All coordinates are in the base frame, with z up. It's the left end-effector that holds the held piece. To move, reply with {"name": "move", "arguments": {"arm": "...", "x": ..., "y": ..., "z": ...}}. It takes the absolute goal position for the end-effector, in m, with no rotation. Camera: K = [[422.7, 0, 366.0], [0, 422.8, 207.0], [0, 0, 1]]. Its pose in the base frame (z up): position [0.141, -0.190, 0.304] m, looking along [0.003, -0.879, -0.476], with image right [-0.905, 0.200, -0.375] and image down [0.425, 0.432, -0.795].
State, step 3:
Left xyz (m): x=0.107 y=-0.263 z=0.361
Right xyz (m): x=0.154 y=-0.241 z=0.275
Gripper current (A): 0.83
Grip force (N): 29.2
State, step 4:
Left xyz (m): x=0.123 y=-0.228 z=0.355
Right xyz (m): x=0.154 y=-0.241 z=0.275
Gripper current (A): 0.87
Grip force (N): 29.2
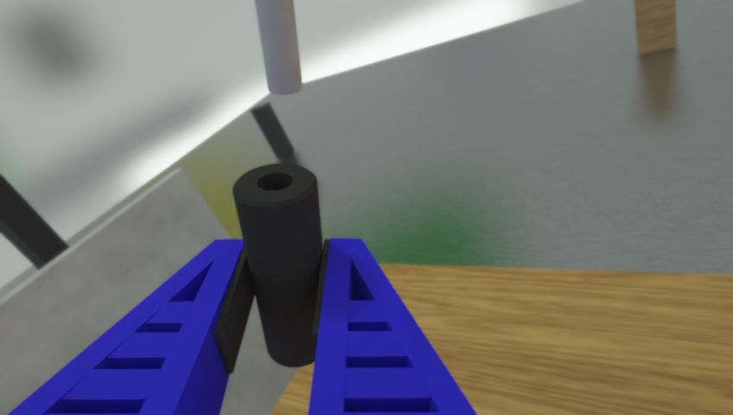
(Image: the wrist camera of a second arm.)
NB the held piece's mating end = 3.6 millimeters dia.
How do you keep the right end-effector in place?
{"name": "move", "arguments": {"arm": "right", "x": 0.154, "y": -0.241, "z": 0.275}}
